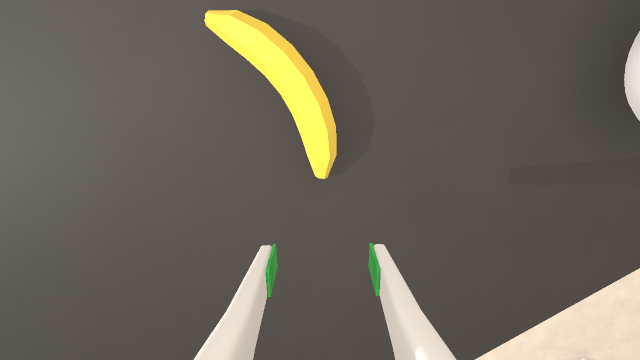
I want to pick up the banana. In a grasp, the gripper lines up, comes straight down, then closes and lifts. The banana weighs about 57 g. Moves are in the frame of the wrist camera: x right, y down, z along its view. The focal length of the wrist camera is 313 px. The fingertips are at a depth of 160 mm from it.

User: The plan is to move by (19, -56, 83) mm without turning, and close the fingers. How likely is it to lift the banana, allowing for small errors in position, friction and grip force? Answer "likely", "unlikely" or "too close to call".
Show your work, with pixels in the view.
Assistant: Open fingertips: (316, 157) and (376, 156)
Their height above the table: 12 mm
Way in: a finger hits the banana at (314, 151).
Answer: unlikely

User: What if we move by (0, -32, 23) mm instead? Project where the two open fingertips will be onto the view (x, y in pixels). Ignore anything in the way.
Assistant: (282, 191) and (362, 190)

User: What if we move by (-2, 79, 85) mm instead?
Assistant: (289, 330) and (349, 329)
